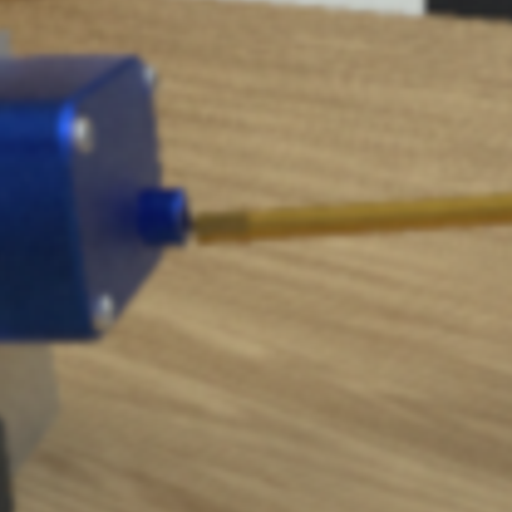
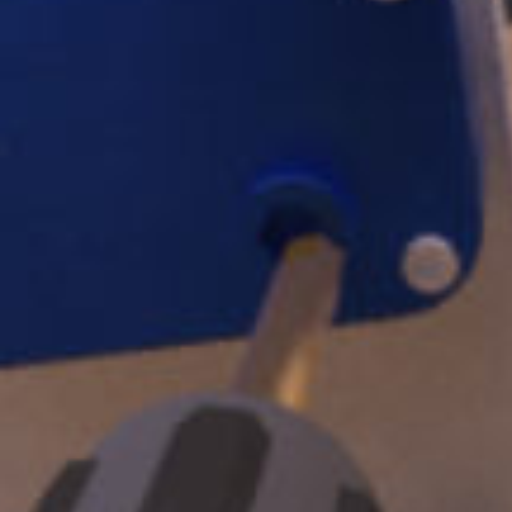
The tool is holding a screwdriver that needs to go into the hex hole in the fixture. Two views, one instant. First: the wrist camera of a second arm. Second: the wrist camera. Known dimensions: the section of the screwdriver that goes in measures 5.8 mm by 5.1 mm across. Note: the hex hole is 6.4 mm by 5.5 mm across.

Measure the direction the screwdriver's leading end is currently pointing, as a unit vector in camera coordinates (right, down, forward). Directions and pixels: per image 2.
[0.01, -0.33, 0.94]
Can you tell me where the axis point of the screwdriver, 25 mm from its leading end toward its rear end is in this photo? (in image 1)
(337, 220)
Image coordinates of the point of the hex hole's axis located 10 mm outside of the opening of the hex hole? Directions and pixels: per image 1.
(242, 216)
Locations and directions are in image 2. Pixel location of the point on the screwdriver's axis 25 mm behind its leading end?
(292, 330)
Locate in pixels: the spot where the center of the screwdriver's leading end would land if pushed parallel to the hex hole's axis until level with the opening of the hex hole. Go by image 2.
(314, 259)
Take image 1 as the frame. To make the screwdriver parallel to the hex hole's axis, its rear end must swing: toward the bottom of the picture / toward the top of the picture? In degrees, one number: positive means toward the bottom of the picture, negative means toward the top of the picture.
+3
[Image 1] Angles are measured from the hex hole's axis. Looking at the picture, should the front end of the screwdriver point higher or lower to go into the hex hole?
higher
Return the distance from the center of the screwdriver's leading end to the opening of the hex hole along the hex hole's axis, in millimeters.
1 mm
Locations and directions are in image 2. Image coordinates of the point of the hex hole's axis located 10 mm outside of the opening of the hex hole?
(281, 263)
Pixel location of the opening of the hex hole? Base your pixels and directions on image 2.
(291, 234)
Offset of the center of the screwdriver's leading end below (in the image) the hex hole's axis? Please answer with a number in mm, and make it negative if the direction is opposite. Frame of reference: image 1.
+2
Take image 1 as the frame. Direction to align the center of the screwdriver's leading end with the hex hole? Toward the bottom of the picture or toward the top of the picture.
up
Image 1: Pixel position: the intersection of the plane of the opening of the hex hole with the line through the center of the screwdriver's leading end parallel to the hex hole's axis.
(188, 229)
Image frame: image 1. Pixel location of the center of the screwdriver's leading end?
(195, 229)
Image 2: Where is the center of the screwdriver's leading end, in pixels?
(313, 263)
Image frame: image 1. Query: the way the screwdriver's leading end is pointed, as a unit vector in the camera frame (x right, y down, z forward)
[-1.00, 0.06, 0.03]
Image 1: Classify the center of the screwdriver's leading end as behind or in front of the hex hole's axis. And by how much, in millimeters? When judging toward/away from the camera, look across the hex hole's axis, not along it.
behind, 2 mm
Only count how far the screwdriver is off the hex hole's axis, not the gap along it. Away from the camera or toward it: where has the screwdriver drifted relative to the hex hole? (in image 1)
Away from it
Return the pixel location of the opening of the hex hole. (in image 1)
(185, 217)
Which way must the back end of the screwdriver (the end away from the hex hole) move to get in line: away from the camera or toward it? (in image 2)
Away from the camera
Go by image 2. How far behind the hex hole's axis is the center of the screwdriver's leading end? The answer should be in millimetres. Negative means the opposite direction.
+2
